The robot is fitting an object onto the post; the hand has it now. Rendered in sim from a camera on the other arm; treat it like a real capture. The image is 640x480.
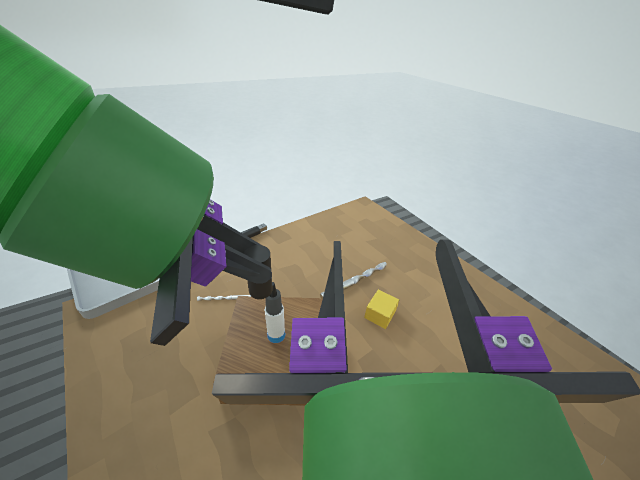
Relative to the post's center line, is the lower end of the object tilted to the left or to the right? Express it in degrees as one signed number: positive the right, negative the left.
-1

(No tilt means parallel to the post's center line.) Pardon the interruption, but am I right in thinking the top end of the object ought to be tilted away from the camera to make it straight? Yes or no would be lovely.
Yes

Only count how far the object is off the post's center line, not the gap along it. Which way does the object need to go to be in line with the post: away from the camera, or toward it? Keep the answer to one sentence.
It needs to go away from the camera.

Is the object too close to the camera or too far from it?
Too close
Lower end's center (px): [260, 290]
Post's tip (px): [272, 283]
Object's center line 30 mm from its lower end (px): [257, 258]
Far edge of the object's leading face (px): [259, 281]
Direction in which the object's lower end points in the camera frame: [-0.07, 0.75, 0.66]

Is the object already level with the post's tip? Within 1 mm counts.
Yes
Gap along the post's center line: 0.000 m
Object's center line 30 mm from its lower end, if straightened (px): [256, 256]
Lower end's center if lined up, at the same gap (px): [272, 283]
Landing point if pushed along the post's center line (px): [260, 290]
